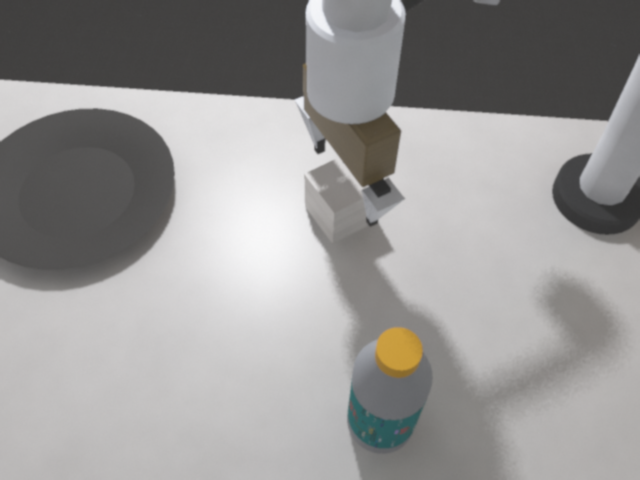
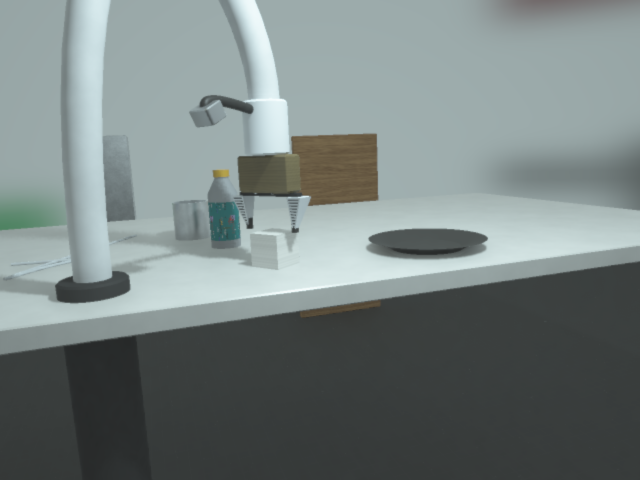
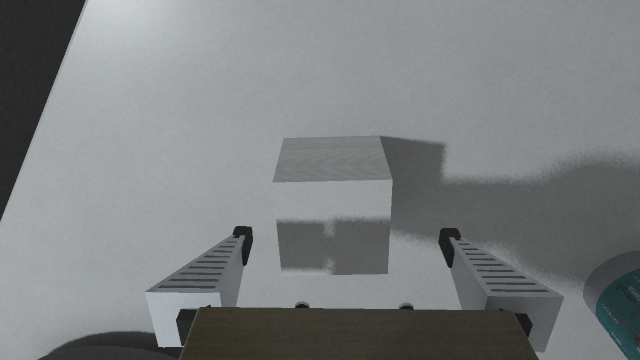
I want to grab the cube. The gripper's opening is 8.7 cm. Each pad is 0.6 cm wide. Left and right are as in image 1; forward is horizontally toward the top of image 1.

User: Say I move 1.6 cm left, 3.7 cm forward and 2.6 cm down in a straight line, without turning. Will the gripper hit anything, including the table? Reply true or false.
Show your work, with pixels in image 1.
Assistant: Path of the gripper's tip: (344, 185) to (327, 171)
Height above the table: 5.4 cm to 2.7 cm
After 2.8 cm, a finger hits the cube at (355, 201).
Answer: true
